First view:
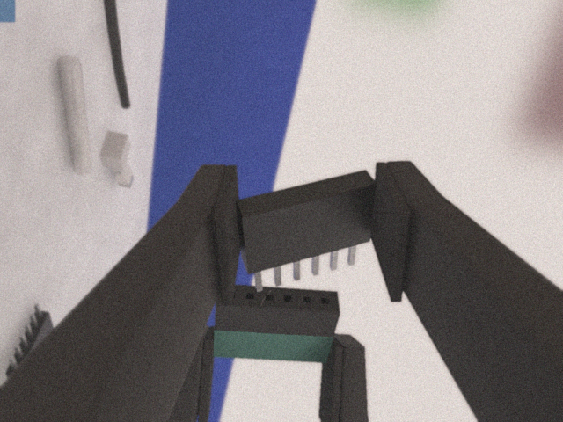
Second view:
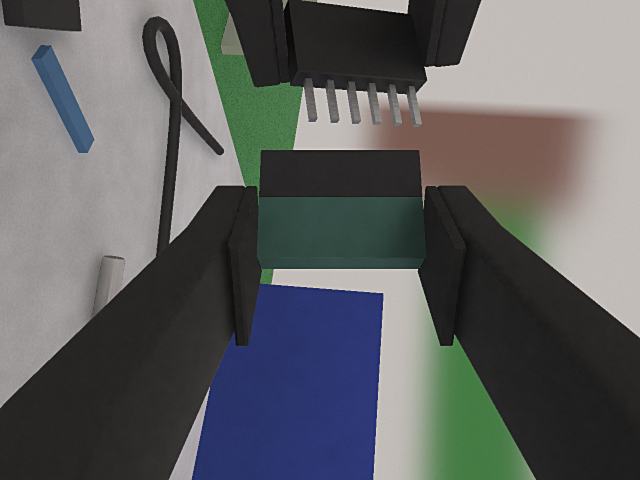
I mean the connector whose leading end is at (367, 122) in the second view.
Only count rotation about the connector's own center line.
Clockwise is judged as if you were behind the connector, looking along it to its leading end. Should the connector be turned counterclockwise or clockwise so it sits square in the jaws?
Clockwise
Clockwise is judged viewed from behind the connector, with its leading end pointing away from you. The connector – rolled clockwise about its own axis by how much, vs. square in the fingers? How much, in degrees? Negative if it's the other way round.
-19
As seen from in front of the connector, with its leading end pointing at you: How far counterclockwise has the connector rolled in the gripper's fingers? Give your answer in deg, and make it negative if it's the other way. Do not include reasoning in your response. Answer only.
-19
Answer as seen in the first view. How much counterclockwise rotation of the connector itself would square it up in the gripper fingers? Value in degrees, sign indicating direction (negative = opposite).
-19
